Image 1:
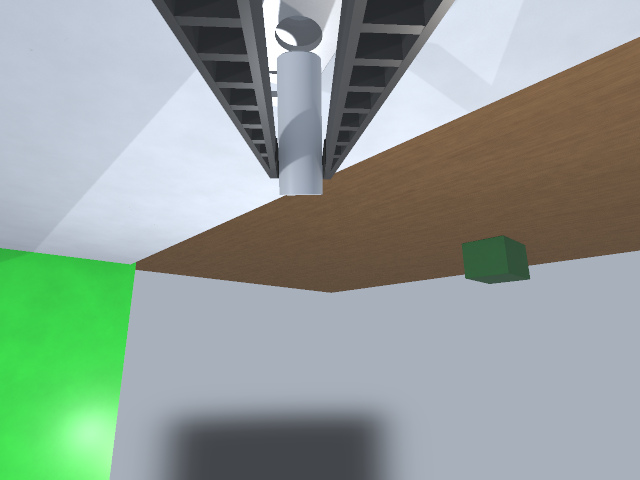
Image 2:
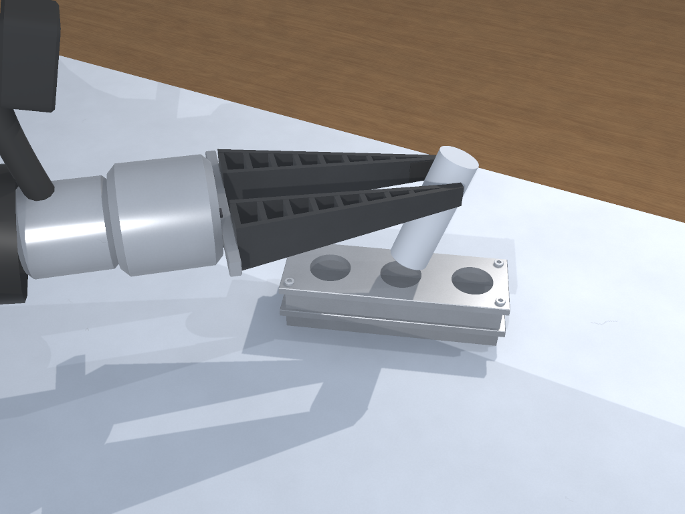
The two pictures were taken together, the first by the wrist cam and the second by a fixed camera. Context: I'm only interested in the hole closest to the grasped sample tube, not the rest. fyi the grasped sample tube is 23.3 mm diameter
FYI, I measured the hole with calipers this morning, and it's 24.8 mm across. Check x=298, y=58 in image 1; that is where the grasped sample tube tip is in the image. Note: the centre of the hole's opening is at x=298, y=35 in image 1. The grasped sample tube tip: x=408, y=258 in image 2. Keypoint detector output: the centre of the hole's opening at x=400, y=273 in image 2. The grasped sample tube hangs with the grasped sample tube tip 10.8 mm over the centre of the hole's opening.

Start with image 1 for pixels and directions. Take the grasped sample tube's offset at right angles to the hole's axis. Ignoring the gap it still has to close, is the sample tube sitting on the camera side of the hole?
No
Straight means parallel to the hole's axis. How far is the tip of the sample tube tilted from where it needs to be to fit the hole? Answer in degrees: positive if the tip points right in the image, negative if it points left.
-1.6°
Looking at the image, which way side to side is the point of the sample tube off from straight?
Left
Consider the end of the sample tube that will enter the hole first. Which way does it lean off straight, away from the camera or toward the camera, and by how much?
Toward the camera, 20.8°
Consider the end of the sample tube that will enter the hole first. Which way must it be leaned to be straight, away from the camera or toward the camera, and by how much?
Away from the camera, 20.8°
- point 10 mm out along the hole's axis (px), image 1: x=298, y=51
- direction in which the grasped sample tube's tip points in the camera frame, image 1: [-0.01, -0.99, -0.10]
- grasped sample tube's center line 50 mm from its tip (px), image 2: x=443, y=188
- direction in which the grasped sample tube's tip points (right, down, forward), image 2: [-0.35, 0.79, 0.51]
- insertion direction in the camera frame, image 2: [-0.02, 0.77, 0.64]
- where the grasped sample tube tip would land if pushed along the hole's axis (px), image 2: x=406, y=272
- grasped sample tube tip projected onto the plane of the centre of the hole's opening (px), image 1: x=299, y=41
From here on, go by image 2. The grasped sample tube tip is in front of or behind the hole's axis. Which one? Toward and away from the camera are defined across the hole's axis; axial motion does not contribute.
behind
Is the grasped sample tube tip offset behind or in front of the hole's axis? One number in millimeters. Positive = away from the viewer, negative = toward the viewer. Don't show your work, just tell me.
1.5
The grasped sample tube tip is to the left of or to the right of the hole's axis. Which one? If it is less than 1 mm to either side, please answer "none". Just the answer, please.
right
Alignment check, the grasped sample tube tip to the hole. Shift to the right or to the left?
left
